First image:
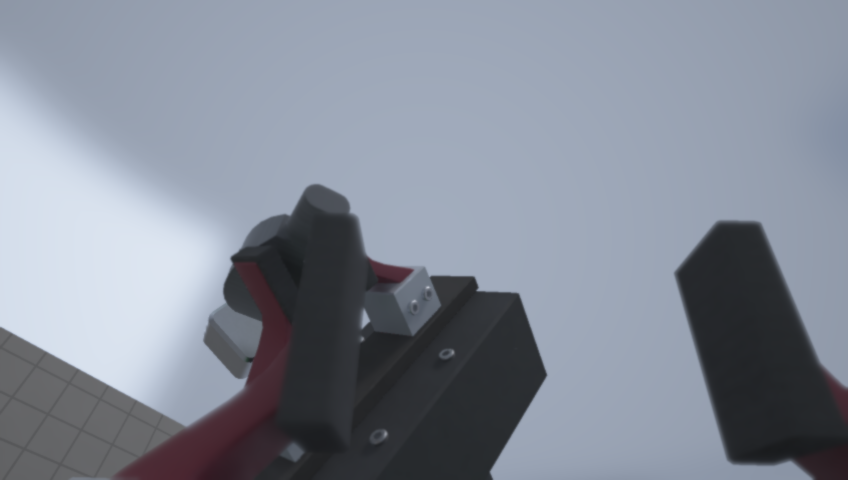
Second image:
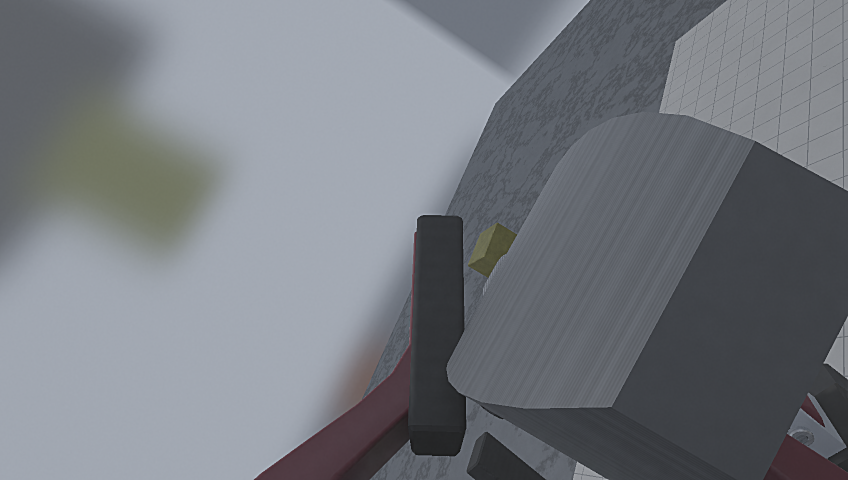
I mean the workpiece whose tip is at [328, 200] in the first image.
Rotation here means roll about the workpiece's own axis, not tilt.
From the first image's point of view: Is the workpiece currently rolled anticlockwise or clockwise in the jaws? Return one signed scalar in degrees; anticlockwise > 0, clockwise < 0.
+29
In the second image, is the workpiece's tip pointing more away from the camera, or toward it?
away
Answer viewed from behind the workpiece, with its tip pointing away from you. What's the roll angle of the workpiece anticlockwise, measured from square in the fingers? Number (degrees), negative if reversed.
-29
